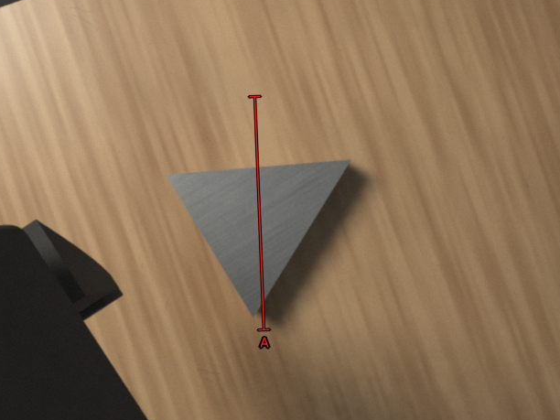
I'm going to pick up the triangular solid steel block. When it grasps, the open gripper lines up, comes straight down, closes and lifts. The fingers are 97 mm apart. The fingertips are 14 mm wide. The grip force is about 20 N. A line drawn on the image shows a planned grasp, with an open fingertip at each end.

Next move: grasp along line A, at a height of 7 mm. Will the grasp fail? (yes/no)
no
